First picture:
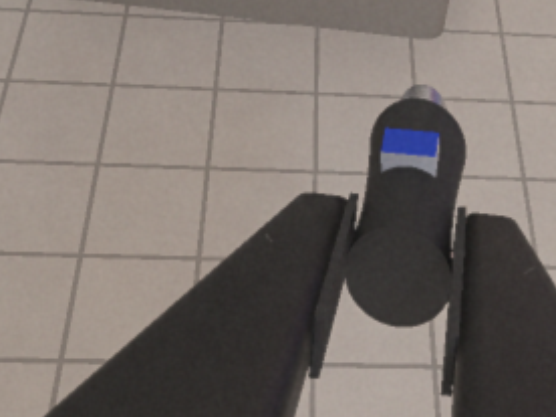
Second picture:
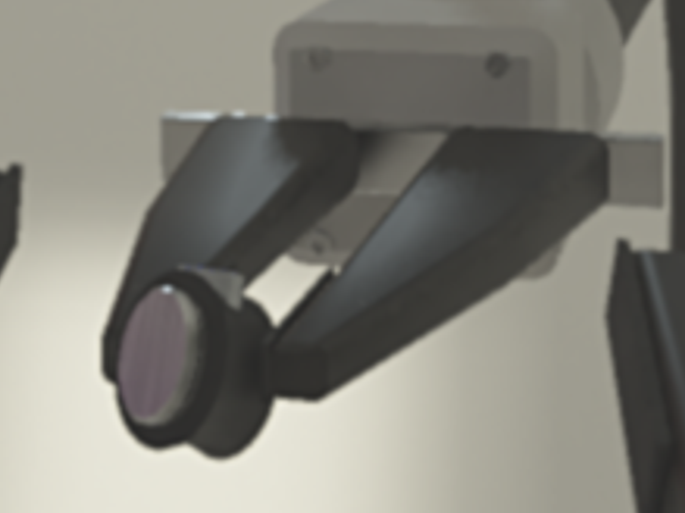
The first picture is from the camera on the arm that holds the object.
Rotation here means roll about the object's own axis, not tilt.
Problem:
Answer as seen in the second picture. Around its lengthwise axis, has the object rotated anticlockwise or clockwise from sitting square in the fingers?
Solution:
Clockwise
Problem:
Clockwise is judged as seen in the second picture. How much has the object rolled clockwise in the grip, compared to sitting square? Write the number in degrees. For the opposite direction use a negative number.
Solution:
+3
